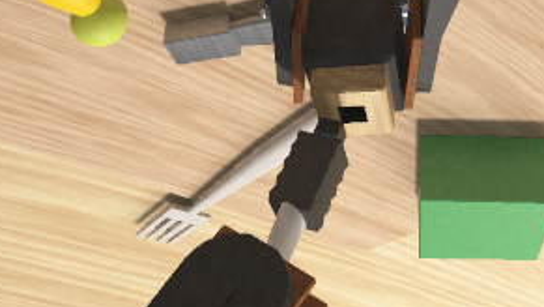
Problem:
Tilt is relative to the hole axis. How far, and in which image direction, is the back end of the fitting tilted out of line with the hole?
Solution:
18° to the left

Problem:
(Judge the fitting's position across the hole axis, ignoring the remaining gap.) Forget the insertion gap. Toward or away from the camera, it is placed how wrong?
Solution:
Too far away from the camera

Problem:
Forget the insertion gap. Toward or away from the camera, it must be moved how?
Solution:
Toward the camera

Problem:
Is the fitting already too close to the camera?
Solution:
No

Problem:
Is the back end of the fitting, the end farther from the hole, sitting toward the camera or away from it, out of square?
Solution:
Away from it

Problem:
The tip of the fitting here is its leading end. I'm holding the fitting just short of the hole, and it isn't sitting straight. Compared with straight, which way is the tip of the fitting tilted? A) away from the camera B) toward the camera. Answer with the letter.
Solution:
B

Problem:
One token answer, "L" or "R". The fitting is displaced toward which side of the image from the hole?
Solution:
L

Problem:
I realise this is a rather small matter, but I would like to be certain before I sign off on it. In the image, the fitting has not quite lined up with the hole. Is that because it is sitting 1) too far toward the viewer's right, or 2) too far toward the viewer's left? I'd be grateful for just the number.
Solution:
2
